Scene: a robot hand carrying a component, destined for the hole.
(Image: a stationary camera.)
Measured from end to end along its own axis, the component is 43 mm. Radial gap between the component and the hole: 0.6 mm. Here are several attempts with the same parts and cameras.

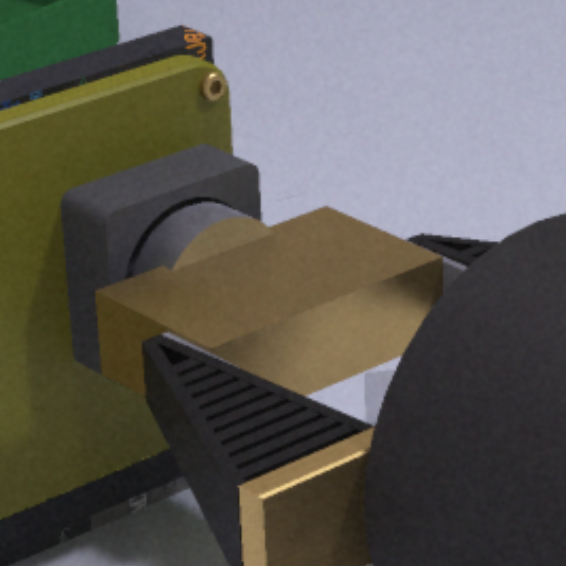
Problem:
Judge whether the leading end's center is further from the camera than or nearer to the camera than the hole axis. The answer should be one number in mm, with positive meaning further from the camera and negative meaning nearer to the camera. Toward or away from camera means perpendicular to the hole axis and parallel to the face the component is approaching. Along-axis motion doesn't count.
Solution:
0.0
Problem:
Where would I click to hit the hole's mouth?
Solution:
(189, 274)
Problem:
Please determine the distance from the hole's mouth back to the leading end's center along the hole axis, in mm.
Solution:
0.4 mm

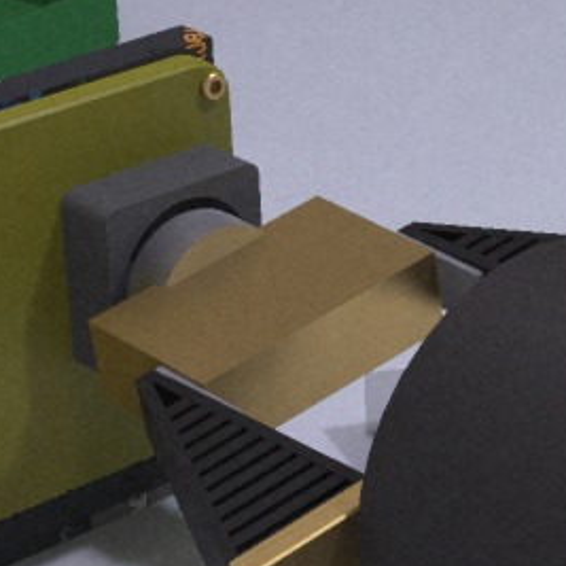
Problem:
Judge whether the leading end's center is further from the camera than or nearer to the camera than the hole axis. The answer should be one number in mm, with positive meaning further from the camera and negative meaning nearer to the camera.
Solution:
-1.7
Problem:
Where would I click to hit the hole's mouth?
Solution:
(189, 274)
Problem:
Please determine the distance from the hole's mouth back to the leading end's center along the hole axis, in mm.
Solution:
1.9 mm

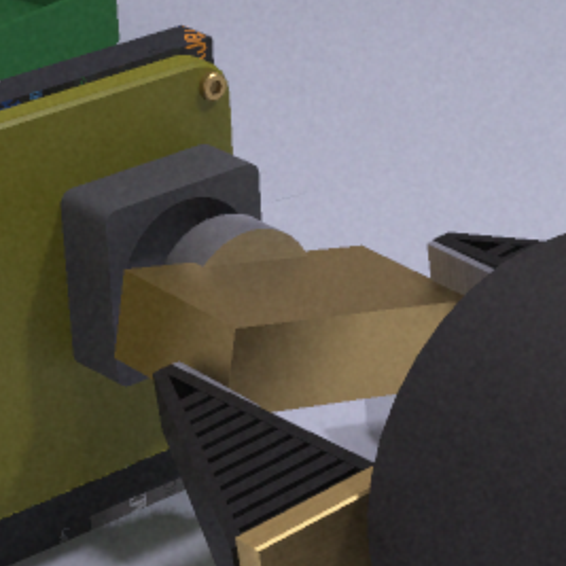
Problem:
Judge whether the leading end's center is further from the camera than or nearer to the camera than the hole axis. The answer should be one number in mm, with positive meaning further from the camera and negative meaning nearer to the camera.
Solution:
-0.5
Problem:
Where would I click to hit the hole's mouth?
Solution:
(189, 274)
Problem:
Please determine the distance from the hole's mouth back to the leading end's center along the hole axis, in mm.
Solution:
9.0 mm
